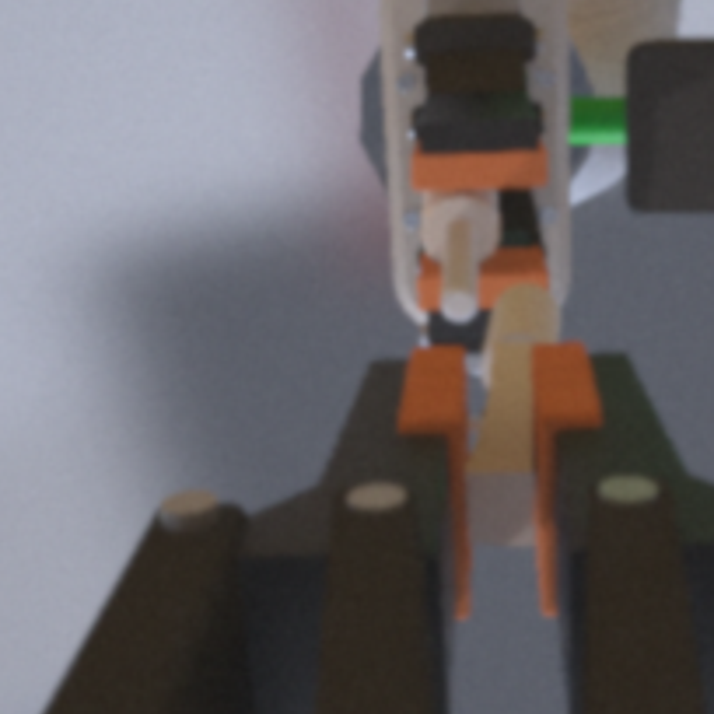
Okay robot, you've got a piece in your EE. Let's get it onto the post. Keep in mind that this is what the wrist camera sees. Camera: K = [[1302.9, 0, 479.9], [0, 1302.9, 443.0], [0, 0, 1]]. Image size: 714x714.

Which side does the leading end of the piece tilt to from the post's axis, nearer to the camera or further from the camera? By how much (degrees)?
3.9° further
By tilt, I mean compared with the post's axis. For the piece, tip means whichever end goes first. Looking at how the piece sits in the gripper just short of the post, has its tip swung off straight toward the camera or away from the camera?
Its tip has swung 3.9° away from the camera.
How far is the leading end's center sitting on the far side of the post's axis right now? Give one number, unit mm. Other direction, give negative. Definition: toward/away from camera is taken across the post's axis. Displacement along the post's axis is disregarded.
2
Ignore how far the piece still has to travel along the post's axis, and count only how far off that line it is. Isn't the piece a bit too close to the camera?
No
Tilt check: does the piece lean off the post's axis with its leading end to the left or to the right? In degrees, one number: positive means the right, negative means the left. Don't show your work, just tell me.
4.7
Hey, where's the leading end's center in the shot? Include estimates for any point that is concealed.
(526, 315)
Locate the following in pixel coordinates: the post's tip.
(459, 305)
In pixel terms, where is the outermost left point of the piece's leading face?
(492, 316)
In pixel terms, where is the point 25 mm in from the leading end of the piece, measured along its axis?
(518, 373)
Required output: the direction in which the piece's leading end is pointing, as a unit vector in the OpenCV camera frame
[0.07, -0.39, 0.92]
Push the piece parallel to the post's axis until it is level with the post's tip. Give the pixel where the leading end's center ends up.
(526, 313)
